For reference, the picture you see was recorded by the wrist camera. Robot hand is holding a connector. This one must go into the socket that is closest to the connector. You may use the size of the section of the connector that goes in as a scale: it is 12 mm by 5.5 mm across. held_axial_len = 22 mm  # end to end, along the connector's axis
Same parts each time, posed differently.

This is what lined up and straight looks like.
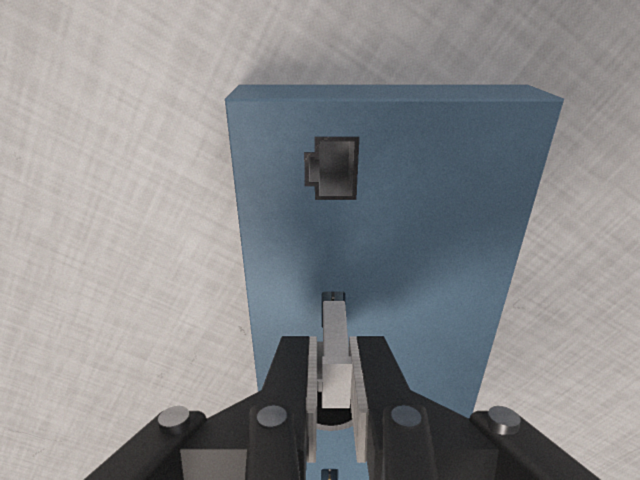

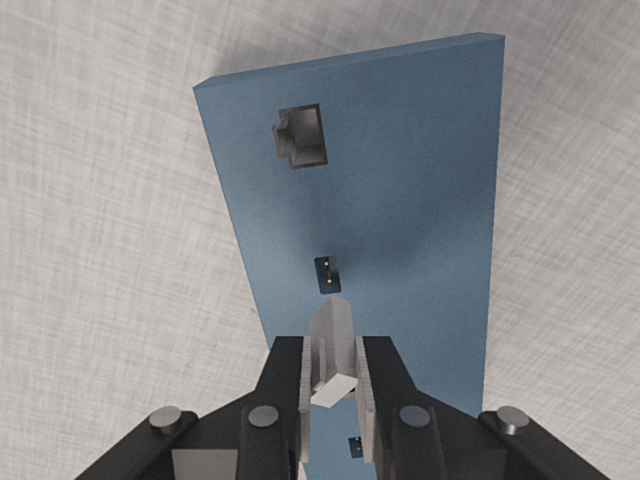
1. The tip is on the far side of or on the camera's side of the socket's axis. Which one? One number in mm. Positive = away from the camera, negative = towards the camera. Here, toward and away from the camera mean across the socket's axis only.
2.0
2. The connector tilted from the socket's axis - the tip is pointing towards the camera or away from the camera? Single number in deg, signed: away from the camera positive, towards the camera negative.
-12
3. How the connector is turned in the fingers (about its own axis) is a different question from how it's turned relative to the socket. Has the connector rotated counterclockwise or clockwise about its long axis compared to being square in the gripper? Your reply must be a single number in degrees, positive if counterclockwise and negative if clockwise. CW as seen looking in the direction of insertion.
-29
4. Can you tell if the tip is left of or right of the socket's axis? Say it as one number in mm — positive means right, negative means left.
0.1
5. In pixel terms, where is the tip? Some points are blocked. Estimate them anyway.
(329, 311)

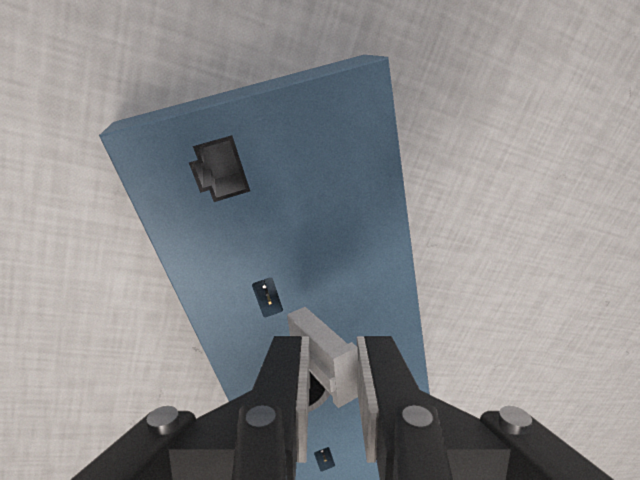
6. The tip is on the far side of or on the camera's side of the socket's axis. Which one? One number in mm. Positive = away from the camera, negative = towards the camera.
1.4
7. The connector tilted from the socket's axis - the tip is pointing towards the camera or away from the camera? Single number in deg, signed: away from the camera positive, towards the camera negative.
1
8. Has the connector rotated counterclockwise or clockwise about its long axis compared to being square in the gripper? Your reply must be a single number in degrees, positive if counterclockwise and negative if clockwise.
6
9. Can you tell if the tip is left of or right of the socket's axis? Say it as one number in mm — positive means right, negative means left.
5.5
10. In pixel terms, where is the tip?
(298, 329)

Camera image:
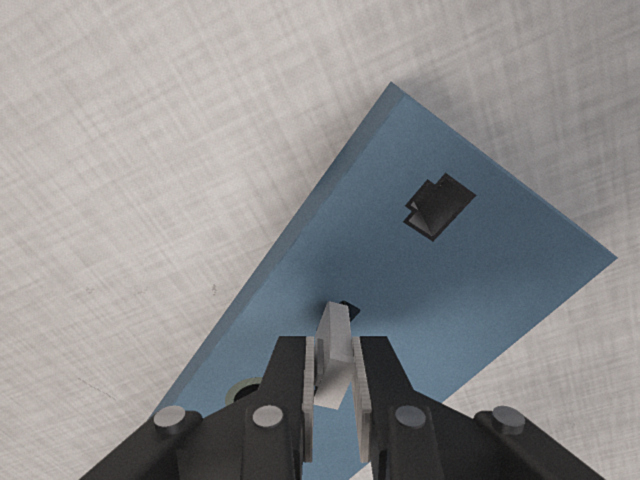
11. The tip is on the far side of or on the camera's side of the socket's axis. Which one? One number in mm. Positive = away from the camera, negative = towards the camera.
-1.3
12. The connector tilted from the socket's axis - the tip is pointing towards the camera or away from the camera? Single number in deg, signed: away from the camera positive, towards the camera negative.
3
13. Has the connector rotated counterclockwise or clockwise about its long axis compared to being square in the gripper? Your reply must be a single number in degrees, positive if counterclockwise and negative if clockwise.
-17
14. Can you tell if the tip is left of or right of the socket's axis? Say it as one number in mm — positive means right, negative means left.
-1.8
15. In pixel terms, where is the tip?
(331, 321)

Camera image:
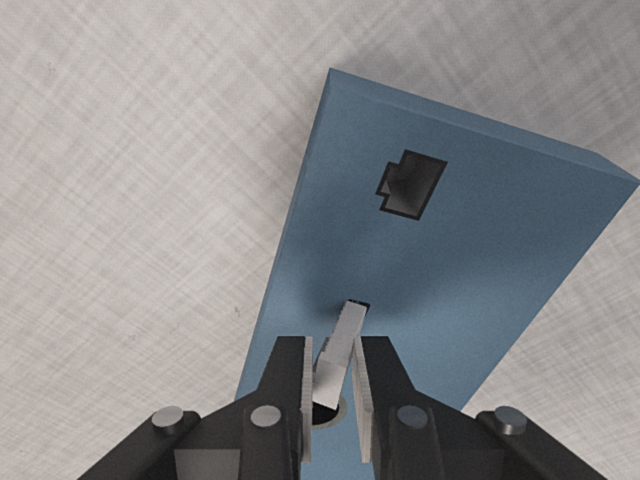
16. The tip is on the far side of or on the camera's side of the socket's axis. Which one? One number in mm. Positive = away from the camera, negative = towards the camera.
-0.3
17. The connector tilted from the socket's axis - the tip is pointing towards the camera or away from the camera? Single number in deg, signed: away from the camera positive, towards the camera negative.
5
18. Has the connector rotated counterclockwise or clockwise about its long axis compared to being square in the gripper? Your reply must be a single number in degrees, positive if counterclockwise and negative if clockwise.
-8
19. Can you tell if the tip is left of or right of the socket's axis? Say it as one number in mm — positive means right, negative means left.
0.1
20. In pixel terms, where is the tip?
(352, 320)

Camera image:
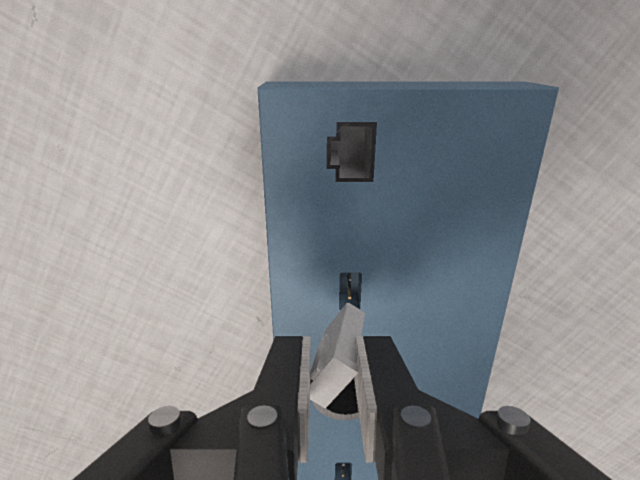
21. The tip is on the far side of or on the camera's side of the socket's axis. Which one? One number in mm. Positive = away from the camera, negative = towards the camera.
2.0
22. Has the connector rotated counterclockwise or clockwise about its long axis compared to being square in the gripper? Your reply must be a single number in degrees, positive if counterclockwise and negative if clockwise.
-30
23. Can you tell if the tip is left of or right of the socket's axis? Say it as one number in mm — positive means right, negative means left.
-2.4
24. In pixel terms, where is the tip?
(344, 322)

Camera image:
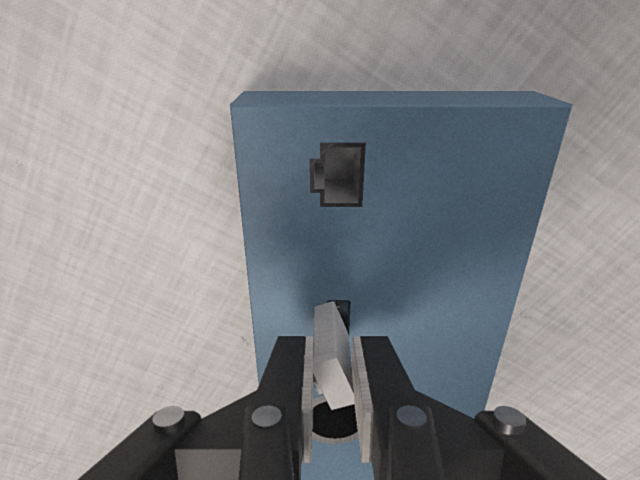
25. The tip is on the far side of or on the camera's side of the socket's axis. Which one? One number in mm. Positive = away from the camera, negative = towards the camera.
0.1
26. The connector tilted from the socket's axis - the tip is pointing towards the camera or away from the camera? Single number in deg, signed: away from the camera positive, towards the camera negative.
2
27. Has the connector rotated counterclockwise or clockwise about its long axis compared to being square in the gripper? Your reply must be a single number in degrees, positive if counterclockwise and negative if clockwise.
21
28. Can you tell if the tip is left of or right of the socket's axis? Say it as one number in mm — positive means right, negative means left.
-1.7
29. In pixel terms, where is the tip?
(331, 321)

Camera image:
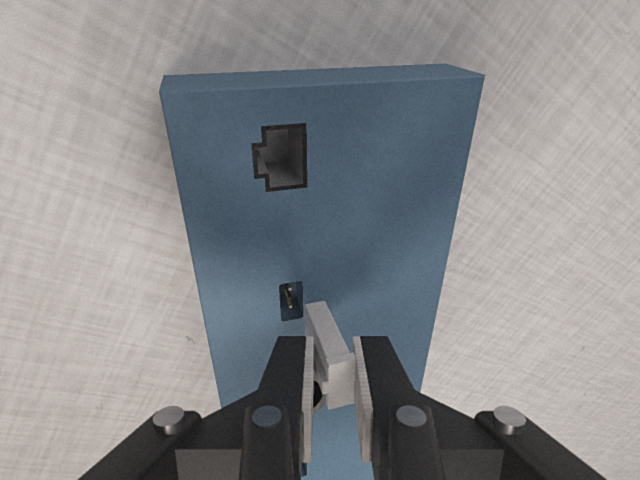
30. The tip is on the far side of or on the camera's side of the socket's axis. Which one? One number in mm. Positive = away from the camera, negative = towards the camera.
3.9
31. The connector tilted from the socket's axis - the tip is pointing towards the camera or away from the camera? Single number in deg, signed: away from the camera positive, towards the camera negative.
2
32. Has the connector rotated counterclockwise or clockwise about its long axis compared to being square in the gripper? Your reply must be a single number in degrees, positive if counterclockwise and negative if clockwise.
0
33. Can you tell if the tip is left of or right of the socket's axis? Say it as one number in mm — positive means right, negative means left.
4.0
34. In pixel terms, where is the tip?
(314, 320)
